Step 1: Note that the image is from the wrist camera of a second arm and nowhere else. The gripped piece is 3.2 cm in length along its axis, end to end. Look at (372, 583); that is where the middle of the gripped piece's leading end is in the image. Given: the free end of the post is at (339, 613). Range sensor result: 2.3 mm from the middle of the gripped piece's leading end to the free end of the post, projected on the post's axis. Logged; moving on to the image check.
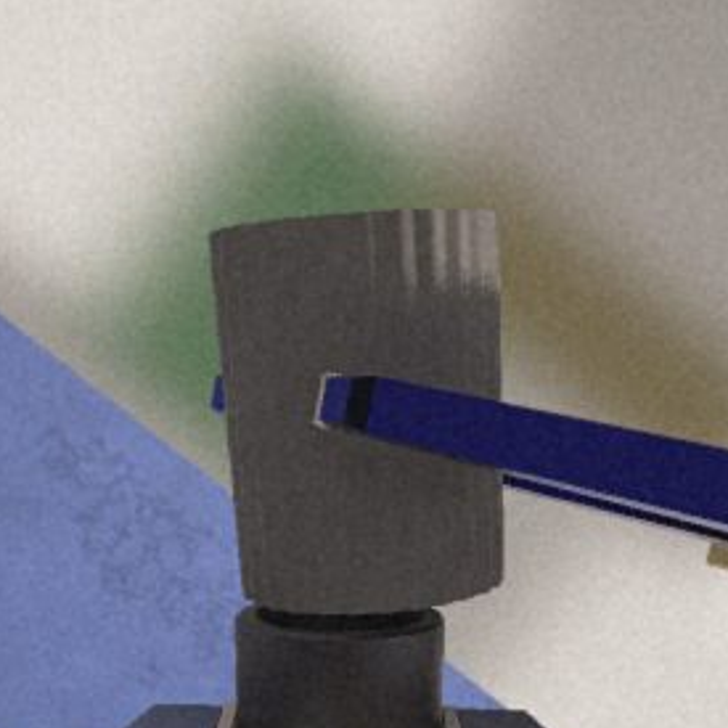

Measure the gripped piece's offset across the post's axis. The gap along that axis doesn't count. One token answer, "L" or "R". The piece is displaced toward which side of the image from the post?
R

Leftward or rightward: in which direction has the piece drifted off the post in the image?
Rightward

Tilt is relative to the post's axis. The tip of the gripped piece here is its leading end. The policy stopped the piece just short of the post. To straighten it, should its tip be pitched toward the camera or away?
Its tip should be pitched toward the camera.

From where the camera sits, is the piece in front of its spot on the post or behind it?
behind

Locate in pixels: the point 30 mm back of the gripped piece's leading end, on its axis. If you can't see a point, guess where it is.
(354, 247)

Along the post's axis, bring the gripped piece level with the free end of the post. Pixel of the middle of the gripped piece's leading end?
(372, 606)

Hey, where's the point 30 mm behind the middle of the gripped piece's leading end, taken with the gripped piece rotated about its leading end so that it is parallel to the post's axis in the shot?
(377, 247)

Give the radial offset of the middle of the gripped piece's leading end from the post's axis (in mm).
4.5 mm

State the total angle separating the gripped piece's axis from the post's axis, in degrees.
4.5 degrees
